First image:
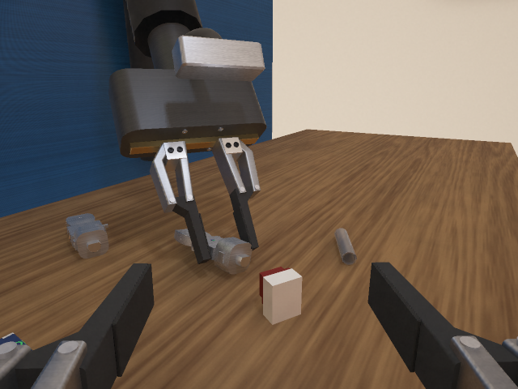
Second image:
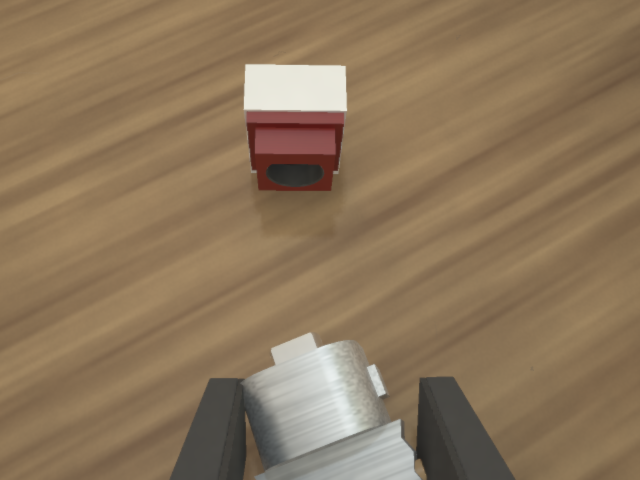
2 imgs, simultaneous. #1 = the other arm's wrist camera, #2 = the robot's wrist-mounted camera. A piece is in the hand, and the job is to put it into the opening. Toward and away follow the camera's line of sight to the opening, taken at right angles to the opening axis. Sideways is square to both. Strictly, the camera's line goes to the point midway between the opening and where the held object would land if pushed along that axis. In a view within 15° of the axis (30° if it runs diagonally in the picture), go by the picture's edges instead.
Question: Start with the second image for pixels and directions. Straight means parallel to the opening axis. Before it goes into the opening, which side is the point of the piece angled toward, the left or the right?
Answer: It's angled toward the left.

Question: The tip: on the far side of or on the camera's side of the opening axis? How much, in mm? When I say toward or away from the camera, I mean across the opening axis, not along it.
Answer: 3.0 mm to the far side

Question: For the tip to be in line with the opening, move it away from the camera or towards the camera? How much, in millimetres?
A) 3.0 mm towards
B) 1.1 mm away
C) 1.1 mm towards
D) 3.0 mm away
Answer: A

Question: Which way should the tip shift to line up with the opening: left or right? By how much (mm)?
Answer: 0.1 mm right

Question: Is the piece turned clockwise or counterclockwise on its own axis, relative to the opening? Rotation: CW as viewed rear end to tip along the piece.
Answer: counterclockwise

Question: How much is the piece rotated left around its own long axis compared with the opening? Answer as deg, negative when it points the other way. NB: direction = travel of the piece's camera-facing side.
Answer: +14.2
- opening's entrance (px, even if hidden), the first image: x=270, y=280
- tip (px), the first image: x=245, y=260
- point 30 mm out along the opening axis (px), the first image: x=251, y=262
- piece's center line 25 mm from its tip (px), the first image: x=225, y=251
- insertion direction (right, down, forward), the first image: [0.47, 0.26, -0.84]
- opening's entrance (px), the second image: x=295, y=173
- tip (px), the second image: x=294, y=342
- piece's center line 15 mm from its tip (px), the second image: x=317, y=408
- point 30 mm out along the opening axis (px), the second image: x=294, y=292
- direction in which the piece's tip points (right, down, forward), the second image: [-0.34, -0.87, 0.35]
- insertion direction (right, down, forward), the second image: [-0.01, -0.92, 0.39]
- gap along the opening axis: 40.5 mm
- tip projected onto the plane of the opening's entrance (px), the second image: x=294, y=179
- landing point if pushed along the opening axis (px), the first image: x=270, y=284

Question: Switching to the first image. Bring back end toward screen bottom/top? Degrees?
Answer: Toward screen top, 15.0°

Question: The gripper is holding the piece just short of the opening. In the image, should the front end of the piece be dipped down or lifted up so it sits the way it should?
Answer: down
